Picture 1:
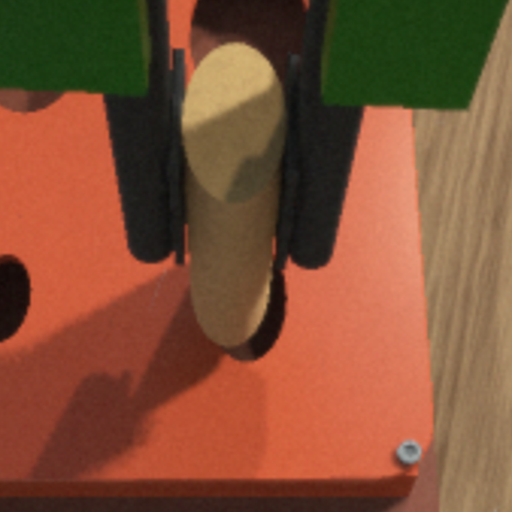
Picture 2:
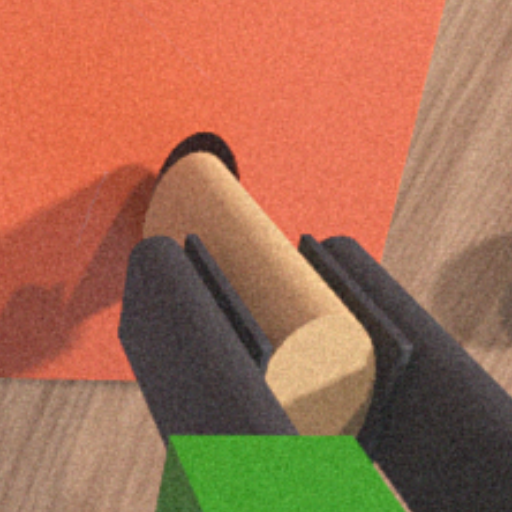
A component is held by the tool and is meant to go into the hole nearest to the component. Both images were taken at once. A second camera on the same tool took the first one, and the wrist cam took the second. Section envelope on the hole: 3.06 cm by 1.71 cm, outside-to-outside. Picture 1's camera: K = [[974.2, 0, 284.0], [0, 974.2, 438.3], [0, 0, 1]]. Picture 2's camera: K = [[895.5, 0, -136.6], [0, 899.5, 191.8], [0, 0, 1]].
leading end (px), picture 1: (230, 280)
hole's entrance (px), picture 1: (246, 297)
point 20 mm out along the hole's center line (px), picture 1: (244, 244)
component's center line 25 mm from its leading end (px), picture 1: (232, 213)
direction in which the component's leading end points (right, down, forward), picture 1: [-0.07, 0.33, 0.94]
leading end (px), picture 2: (187, 225)
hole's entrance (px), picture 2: (193, 206)
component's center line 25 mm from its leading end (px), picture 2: (237, 299)
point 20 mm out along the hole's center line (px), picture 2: (226, 254)
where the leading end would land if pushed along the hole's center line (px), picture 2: (176, 208)
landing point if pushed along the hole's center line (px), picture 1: (231, 299)
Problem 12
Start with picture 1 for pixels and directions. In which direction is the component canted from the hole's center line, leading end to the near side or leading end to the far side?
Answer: far side
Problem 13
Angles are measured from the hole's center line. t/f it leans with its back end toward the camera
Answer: true
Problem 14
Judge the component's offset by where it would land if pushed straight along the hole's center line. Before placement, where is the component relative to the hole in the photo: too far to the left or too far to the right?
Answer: It's too far to the left.
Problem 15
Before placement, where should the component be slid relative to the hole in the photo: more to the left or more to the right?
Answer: It should be slid more to the right.
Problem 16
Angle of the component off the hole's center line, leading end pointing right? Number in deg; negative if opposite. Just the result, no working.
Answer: -3
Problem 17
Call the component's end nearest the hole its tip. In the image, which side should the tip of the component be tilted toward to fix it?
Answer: Right
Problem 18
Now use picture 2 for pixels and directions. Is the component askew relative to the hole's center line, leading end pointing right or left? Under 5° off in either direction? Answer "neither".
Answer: neither
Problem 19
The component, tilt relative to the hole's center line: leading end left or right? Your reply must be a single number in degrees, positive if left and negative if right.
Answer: 3
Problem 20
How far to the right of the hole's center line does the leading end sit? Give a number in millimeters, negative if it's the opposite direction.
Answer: -3.3
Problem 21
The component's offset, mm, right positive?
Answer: -3.3 mm
